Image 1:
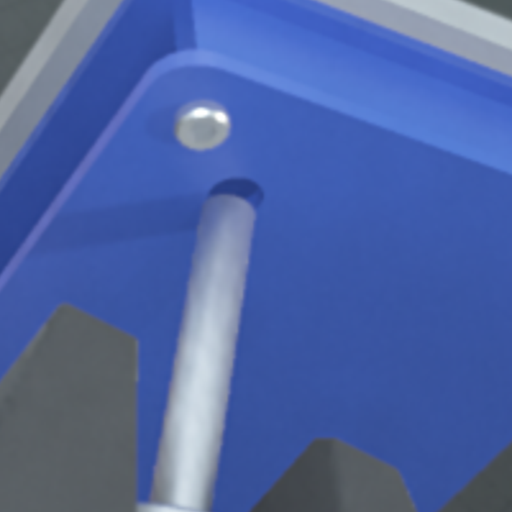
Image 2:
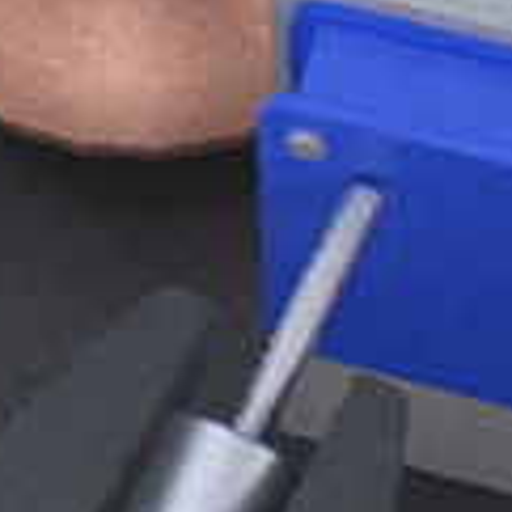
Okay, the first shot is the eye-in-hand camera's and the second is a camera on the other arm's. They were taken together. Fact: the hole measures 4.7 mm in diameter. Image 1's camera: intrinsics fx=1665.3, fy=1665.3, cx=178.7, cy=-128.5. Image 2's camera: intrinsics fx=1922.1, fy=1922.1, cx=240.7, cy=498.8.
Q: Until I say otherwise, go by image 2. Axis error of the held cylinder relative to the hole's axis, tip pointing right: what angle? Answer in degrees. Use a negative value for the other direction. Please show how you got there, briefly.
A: Tip at (366, 194)
30 mm back along its center line: (244, 438)
If it were straight, that would be at (289, 445)
The difference has a component of 45.0 px left
At about 9.5 px/mm, that's 45.0 / 9.5 = 4.7 mm
Its tail end leans asin(4.7 / 30) = 9° that way, so its tip points right
Answer: 9

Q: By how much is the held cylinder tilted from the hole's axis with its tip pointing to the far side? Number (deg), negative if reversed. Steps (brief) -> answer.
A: If it were straight, the held cylinder would be seen about 64° from end-on
It's seen about 73° from end-on
Its tail end leans 73 - 64 = 9° to the far side, so its tip points to the near side
Answer: -9

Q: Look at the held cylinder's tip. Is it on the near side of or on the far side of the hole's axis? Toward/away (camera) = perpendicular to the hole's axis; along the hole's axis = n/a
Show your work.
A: Image 2: tip at (366, 194), hole at (368, 183)
Image 1: tip at (228, 212), hole at (235, 197)
Let g be the gap along the axis, d the offset away from image 2's camera, and s the offset to the right in image 2
s ≈ 0.1 mm
In image 2 it looks 1.1 mm out along the axis: 0.9 g + 0.44 d = 1.1
In image 1 it looks -0.7 mm across the axis (right is positive): -0.65 d + 0.76 s = -0.7
Solving: g = 0.6 mm, d = 1.2 mm
Answer: far side
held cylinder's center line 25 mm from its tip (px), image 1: (182, 489)
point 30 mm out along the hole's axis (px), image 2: (290, 436)
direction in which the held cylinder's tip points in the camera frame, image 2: [0.44, -0.89, 0.12]
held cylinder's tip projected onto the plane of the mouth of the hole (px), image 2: (368, 189)
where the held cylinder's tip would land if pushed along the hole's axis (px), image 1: (227, 206)

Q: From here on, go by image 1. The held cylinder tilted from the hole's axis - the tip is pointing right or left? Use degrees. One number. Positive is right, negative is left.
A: 13
